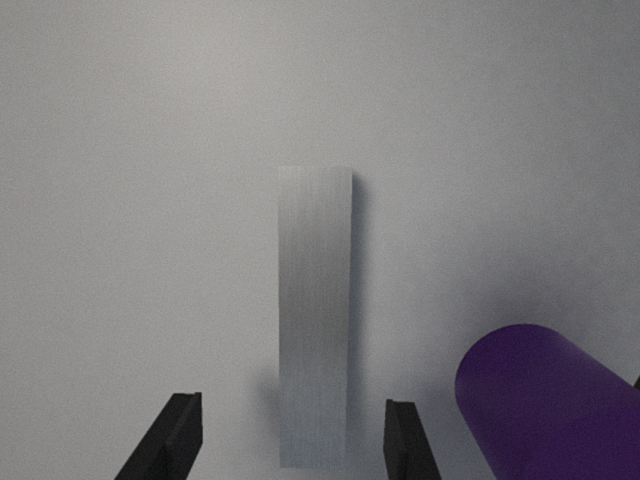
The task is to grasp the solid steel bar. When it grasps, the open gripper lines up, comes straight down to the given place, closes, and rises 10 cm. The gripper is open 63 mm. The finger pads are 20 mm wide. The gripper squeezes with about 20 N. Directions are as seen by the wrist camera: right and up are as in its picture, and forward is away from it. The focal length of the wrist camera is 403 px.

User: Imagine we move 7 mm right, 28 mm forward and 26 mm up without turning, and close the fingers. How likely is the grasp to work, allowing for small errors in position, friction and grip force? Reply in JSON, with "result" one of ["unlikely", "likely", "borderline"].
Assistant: {"result": "borderline"}
